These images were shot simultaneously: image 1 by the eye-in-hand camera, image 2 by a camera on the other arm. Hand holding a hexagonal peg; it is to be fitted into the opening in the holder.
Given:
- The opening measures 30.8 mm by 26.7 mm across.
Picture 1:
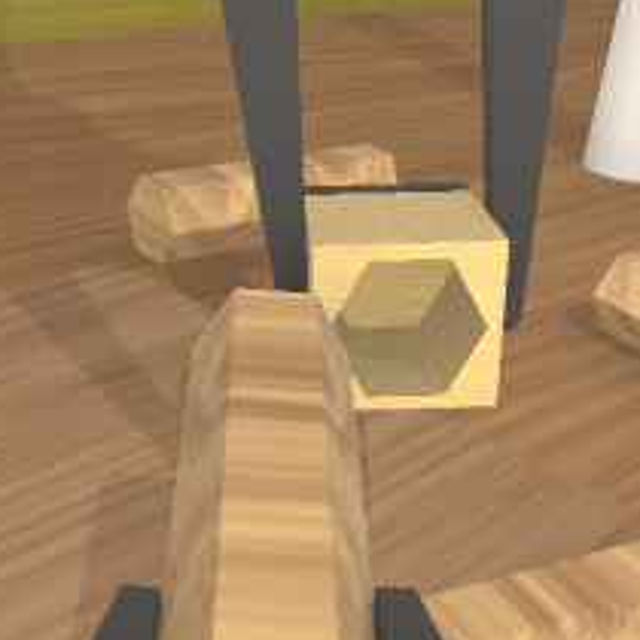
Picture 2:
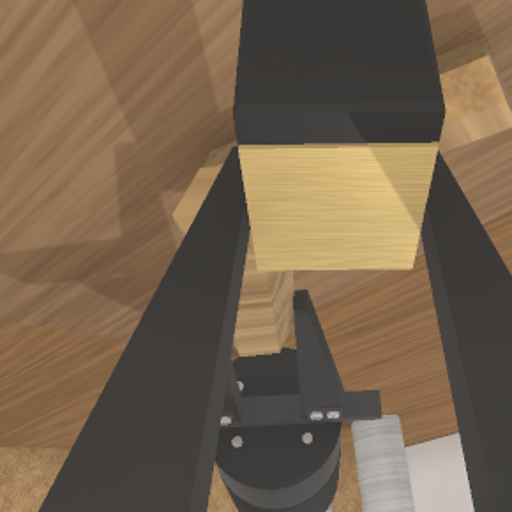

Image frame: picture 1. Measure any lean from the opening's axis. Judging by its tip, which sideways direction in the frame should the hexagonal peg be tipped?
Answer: Left
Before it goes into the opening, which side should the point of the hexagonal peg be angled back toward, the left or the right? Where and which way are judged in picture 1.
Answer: It should be angled back toward the left.
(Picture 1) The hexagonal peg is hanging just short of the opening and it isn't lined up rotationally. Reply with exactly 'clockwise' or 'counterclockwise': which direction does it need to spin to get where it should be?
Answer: counterclockwise
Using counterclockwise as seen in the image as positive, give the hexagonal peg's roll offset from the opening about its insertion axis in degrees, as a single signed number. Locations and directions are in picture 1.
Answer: -6
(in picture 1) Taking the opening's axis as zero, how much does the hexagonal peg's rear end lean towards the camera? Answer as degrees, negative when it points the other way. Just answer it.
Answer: -9
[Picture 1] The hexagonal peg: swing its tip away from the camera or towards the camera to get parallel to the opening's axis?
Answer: Away
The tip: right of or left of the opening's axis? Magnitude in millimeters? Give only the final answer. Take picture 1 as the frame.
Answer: 26.2 mm left
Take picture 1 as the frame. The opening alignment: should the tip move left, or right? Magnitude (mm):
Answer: 26.2 mm right
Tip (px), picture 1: [271, 354]
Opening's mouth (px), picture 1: [407, 330]
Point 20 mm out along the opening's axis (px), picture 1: [420, 365]
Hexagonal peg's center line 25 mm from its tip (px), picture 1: [270, 424]
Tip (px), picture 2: [230, 209]
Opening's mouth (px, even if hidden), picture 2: [333, 213]
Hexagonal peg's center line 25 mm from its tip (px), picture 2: [239, 245]
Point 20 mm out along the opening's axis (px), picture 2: [332, 254]
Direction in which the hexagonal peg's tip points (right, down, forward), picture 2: [0.01, -0.49, -0.87]
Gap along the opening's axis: 2.3 mm
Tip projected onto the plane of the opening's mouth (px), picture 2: [229, 204]
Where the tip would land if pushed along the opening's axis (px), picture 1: [271, 350]
